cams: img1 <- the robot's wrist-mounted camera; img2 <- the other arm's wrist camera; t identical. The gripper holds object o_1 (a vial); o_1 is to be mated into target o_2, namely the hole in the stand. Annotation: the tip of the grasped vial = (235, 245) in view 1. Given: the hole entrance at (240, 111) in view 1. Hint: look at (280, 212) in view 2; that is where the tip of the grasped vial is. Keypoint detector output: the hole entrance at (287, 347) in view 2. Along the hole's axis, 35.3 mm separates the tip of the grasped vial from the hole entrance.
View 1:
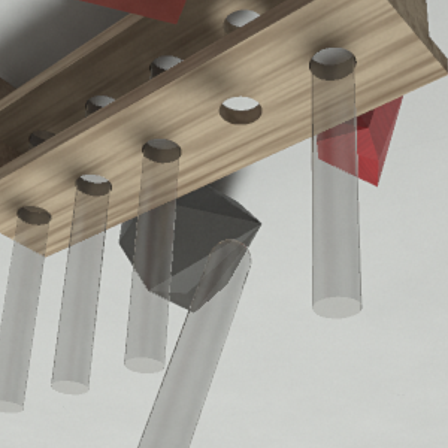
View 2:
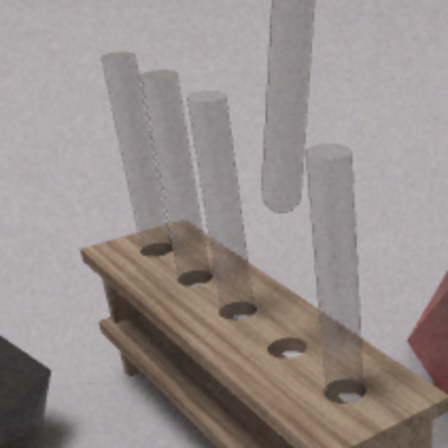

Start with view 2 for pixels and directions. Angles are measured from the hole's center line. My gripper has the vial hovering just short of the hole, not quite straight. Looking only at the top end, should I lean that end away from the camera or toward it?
Toward the camera.
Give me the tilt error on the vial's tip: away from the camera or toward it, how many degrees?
Toward the camera, 13°
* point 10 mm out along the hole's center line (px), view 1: (239, 148)
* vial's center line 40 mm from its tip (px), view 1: (175, 414)
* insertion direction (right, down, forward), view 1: [0.07, -0.91, 0.41]
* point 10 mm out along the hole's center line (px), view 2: (283, 312)
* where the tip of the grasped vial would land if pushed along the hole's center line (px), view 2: (294, 347)
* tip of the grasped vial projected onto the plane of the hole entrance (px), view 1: (240, 106)
